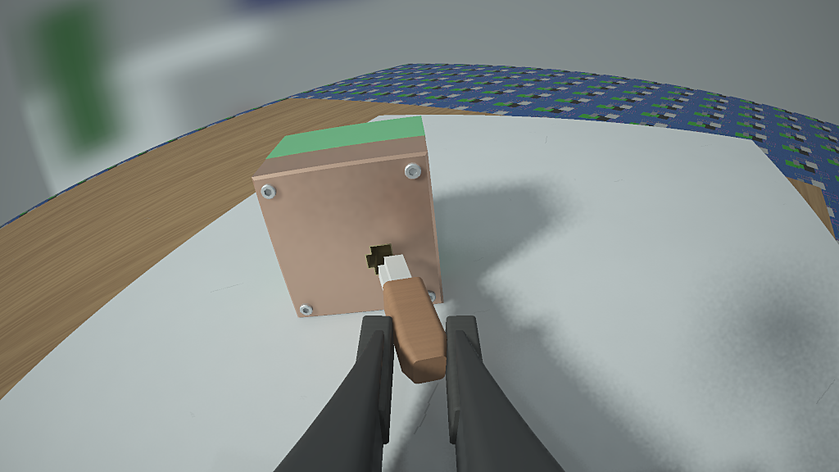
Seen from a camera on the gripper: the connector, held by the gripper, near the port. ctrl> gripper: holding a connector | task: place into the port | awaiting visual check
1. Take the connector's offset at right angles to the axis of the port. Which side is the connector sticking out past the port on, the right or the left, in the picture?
right
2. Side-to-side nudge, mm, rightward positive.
-4.0 mm
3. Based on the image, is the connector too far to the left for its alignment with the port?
No
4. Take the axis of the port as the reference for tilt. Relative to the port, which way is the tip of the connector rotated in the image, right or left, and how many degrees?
Left, 12 degrees
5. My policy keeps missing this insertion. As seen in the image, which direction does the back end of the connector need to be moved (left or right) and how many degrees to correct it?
Left, 12 degrees
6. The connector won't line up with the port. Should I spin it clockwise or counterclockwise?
Spin it 6° counterclockwise.
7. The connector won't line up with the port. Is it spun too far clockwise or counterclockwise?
It's spun 6° too far clockwise.
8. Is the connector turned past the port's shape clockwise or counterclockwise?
clockwise
